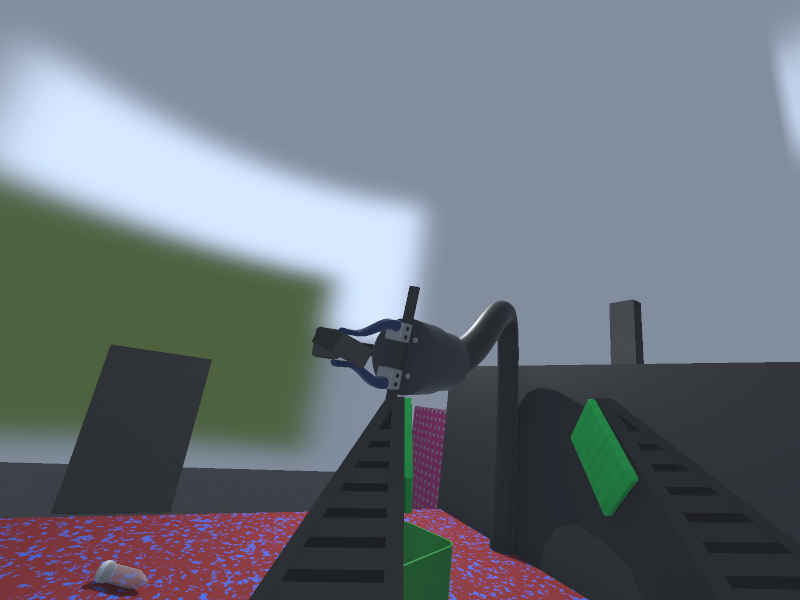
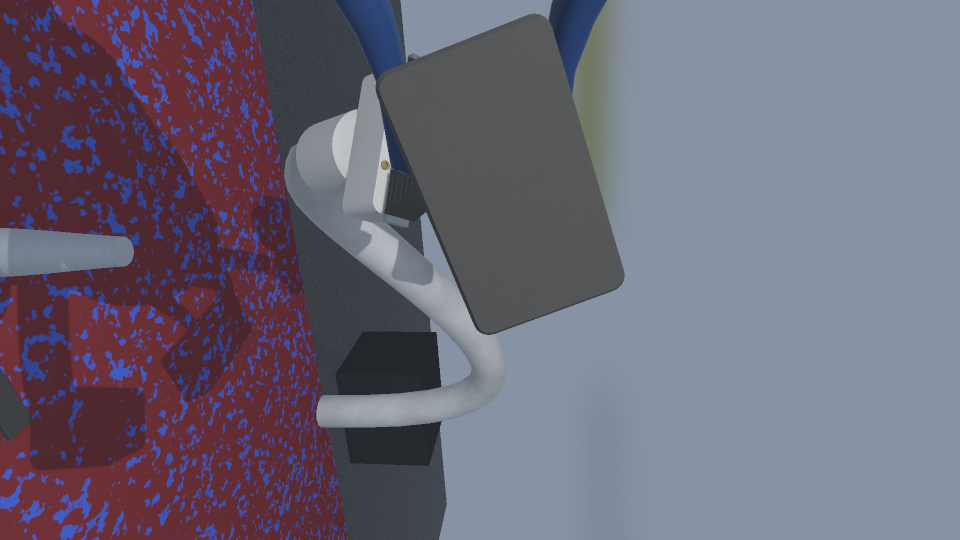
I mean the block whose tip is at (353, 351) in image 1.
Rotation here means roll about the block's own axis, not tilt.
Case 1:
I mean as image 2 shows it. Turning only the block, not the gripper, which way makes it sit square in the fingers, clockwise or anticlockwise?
clockwise

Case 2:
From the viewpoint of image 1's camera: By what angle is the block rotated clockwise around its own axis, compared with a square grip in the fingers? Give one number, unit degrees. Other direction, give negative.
18
